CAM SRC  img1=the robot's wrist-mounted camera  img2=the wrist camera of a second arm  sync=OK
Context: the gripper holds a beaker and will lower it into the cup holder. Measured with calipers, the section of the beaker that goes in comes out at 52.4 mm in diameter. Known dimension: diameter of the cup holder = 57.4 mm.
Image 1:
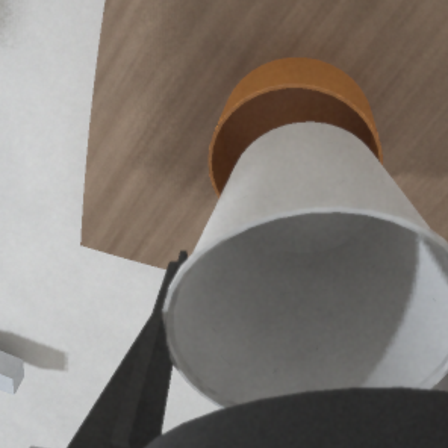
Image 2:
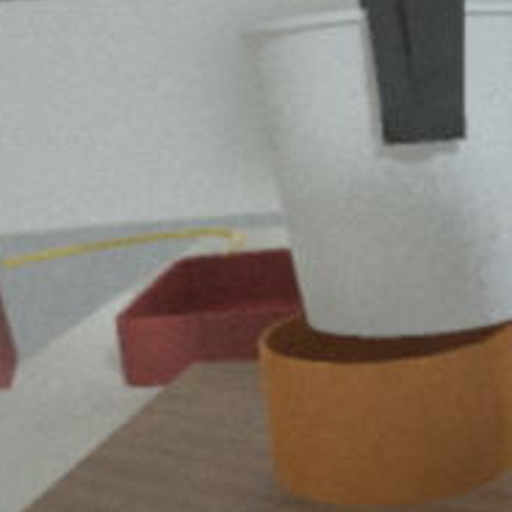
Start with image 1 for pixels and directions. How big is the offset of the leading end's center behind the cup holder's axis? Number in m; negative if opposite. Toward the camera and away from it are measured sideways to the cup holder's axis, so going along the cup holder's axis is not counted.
0.0082
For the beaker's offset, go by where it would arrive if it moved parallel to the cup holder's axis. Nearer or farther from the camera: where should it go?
nearer
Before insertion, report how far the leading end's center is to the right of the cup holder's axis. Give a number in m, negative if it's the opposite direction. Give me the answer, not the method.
0.0043
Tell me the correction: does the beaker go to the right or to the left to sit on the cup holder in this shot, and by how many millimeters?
To the left, 4.3 millimeters
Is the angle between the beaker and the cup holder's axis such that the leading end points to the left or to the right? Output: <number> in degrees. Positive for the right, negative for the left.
-4
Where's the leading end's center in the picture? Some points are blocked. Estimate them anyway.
(306, 192)
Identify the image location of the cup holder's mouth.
(295, 168)
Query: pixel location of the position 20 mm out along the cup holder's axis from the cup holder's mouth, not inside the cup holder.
(293, 197)
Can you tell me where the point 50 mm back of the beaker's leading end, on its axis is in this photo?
(316, 286)
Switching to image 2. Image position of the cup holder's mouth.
(385, 327)
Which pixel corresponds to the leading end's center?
(418, 312)
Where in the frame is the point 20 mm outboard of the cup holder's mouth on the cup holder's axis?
(377, 243)
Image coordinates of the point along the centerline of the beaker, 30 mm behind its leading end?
(409, 186)
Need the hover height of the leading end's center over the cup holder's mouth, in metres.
0.0018 m
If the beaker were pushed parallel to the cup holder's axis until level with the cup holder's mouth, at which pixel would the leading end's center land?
(419, 319)
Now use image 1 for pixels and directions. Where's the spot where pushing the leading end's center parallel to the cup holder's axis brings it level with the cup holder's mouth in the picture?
(306, 189)
